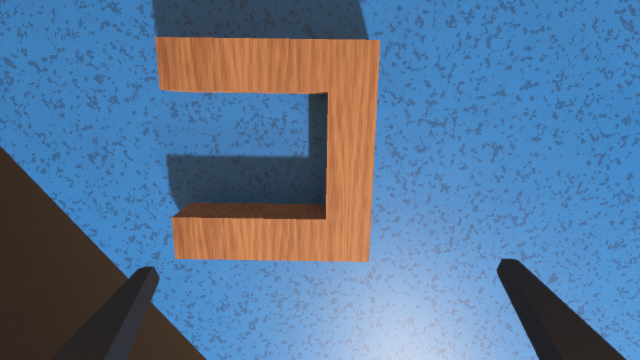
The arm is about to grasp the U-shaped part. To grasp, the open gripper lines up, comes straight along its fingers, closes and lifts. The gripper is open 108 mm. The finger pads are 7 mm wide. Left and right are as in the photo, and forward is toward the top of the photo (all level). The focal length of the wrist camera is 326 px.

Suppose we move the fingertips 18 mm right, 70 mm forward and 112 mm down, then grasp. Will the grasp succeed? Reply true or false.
false

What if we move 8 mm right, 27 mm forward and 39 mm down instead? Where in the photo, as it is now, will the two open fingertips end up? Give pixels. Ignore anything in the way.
(215, 165) and (476, 158)

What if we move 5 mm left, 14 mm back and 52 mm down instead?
(202, 245) and (426, 239)

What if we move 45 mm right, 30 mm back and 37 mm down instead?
(306, 292) and (549, 287)

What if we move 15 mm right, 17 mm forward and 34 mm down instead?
(229, 192) and (496, 185)

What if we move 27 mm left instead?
(71, 271) and (411, 263)

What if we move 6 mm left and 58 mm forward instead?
(112, 80) and (502, 69)

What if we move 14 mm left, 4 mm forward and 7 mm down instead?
(125, 249) and (447, 241)
